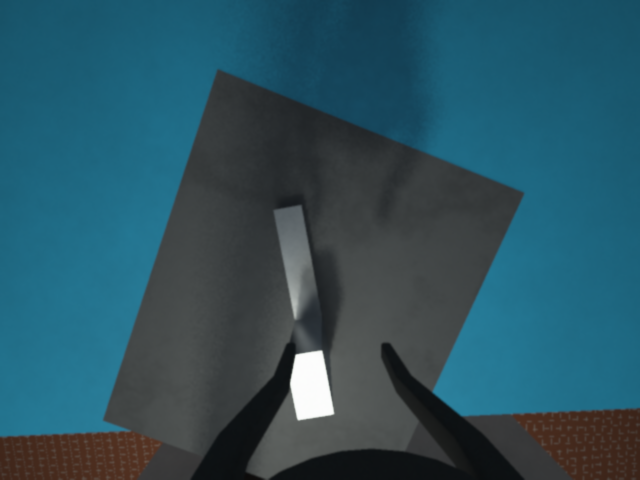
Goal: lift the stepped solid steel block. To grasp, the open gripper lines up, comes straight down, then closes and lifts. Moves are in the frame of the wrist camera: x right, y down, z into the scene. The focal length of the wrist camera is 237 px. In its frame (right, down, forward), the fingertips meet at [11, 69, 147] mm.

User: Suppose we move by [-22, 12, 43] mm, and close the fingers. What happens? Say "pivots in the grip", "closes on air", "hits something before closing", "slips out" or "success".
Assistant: success

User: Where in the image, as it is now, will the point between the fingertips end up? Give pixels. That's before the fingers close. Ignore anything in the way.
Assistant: [306, 340]

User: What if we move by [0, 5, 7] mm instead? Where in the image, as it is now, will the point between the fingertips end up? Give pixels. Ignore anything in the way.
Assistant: [337, 354]

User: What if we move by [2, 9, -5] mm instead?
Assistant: [342, 369]

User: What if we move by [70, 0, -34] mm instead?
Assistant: [489, 383]
